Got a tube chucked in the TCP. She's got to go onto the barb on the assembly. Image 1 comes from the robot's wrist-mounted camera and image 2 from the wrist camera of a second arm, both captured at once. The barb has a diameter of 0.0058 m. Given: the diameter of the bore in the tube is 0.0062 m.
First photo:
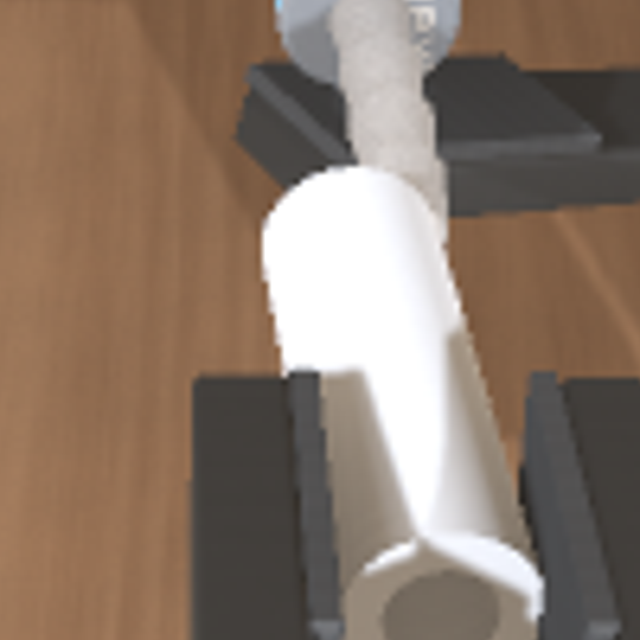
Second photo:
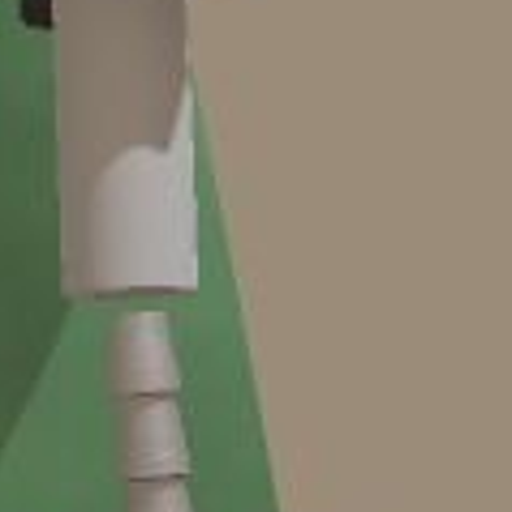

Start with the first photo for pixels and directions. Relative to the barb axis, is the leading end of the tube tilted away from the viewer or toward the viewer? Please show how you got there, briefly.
If it were straight, the tube would be seen about 37° from end-on
It's seen about 33° from end-on
Its rear end leans 37 - 33 = 4° toward the viewer, so its leading end points away from the viewer
Answer: Away
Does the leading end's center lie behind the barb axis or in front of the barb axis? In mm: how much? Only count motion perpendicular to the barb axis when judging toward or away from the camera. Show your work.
The first photo: leading end at [348, 240], barb at [411, 236]
The second photo: leading end at [130, 295], barb at [135, 315]
Let g be the gap along the axis, d the offset away from the first photo's camera, and s the offset to the right in the first photo
s ≈ -3.9 mm
In the first photo it looks -0.4 mm out along the axis: 0.6 g + 0.8 d + 0.02 s = -0.4
In the second photo it looks 1.6 mm out along the axis: 1.0 g + 0.04 d + 0.06 s = 1.6
Solving: g = 1.9 mm, d = -1.8 mm
Answer: In front, 1.8 mm
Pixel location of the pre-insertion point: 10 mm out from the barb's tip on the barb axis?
[429, 334]
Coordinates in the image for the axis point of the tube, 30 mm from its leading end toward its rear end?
[422, 540]
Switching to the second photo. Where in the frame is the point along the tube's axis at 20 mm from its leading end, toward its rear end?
[121, 53]
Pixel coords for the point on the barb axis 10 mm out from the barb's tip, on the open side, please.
[120, 190]
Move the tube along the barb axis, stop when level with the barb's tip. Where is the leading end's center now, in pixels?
[133, 319]
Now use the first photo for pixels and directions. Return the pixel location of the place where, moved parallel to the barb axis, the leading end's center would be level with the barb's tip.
[345, 222]
